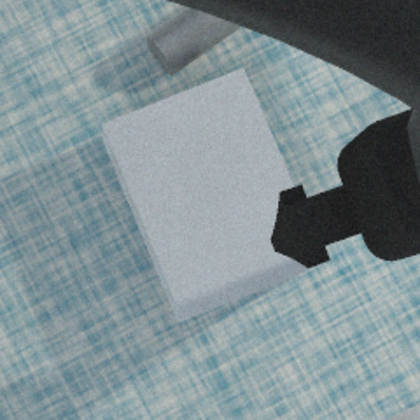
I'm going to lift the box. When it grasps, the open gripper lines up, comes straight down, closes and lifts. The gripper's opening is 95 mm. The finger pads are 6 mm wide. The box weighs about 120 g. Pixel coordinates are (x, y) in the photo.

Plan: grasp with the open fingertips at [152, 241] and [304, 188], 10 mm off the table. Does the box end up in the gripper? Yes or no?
No
